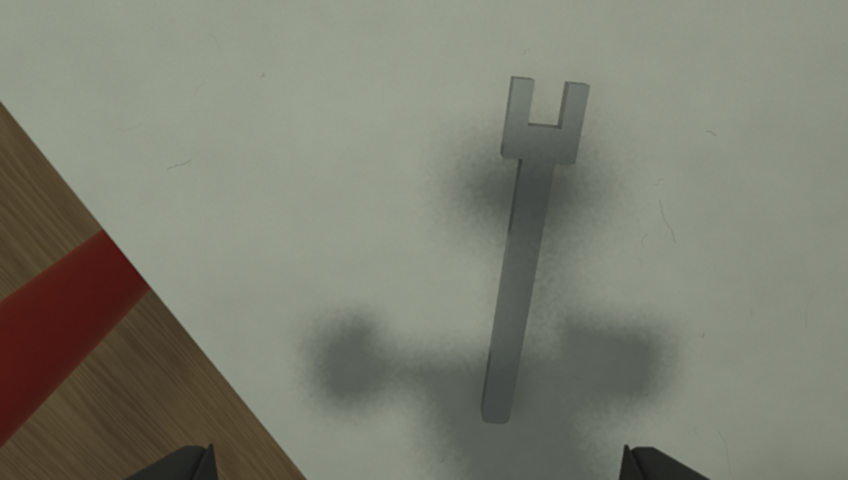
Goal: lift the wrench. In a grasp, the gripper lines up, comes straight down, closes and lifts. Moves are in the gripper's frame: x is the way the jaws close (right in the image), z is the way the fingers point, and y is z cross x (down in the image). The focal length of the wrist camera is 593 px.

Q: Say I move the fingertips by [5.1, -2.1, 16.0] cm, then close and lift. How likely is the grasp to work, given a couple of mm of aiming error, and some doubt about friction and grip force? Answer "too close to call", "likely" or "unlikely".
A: too close to call

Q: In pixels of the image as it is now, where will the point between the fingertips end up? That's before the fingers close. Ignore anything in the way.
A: [539, 159]

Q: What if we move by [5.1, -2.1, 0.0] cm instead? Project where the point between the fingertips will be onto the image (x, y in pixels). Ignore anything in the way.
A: [707, 378]
